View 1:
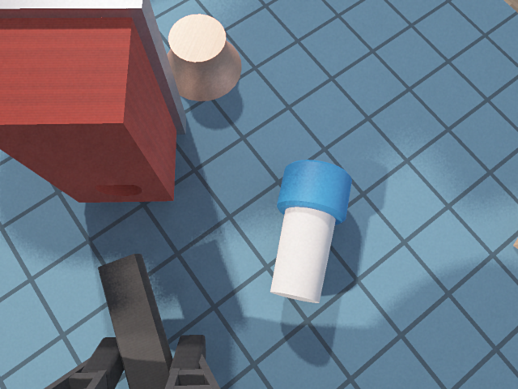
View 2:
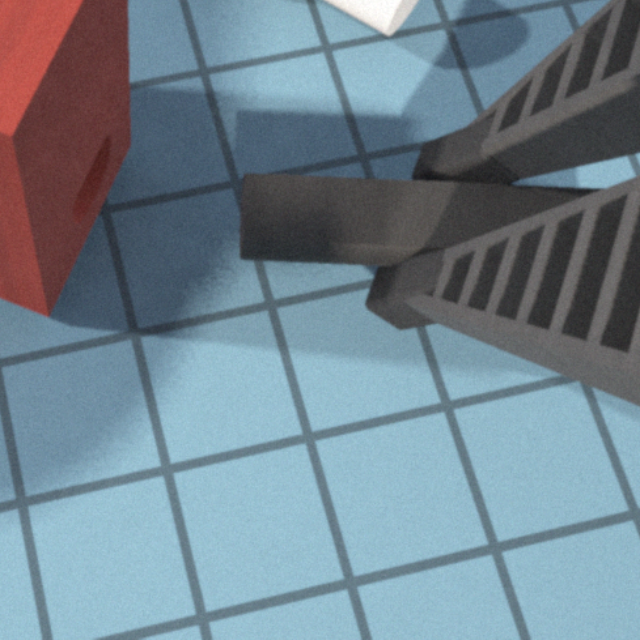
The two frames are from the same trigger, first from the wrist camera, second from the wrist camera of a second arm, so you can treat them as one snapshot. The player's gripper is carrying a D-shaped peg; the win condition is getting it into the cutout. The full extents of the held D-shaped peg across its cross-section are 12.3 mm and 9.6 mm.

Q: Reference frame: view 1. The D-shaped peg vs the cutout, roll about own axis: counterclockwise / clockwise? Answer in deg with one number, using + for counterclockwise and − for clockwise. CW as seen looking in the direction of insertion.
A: 0
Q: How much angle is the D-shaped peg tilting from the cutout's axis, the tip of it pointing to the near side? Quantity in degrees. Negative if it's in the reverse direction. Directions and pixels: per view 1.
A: -7
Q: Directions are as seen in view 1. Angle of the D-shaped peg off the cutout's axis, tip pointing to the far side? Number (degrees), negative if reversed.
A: 7
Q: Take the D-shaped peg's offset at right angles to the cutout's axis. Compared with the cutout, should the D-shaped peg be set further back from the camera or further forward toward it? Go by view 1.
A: Further back
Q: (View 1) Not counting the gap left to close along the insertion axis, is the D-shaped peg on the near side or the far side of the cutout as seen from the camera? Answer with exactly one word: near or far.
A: near
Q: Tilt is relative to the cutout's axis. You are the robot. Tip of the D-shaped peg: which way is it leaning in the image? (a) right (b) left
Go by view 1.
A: b
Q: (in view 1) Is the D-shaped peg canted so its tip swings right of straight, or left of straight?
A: Left
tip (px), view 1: [120, 261]
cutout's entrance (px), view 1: [119, 189]
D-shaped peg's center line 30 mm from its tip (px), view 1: [150, 369]
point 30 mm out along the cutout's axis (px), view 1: [110, 291]
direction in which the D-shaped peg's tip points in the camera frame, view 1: [-0.36, -0.89, 0.28]
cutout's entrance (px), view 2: [92, 179]
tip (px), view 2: [242, 216]
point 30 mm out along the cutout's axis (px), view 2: [290, 253]
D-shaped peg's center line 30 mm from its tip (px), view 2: [457, 225]
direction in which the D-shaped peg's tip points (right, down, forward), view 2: [-1.00, -0.04, 0.02]
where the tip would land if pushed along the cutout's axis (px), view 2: [98, 163]
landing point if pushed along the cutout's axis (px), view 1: [126, 188]
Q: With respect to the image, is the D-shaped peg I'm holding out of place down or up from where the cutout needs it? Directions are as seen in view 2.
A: up
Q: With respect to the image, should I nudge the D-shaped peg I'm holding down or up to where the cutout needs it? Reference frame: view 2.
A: down
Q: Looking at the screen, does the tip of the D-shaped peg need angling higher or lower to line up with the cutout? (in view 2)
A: Higher
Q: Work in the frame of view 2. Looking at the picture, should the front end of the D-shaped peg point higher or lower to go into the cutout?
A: higher
